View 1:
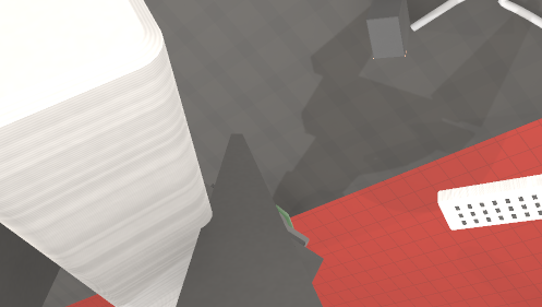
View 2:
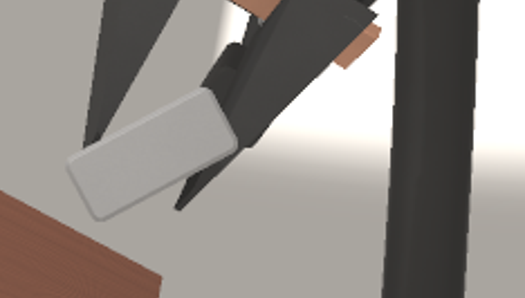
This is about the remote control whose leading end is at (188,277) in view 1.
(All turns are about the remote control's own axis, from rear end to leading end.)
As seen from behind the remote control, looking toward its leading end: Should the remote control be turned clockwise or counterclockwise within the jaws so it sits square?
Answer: Clockwise
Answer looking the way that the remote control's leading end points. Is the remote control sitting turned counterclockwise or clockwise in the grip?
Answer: Counterclockwise
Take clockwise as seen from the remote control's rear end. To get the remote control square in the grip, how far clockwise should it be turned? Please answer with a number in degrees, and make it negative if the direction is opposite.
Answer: 32
